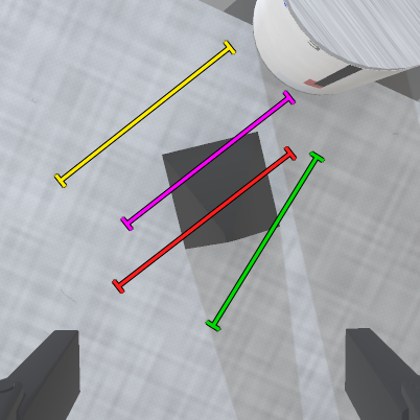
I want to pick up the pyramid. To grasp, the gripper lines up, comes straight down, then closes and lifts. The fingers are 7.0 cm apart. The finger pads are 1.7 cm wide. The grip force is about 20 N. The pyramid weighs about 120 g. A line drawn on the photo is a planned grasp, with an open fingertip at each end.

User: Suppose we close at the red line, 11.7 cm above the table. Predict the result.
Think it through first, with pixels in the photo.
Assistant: Open fingertips: (118, 286) and (290, 153)
Way in: clear.
The fingers overlap it by 1.7 cm from their tips.
Width at the pads: 1.2 cm
Once gripped, the pads press on it about 15° from head-on.
Weight: about 120 g
Center of mass: (222, 198), 0.1 cm horizontally from the middle of where it's gripped
The pads can hold that.
Answer: It's held firmly, and lifts cleanly.
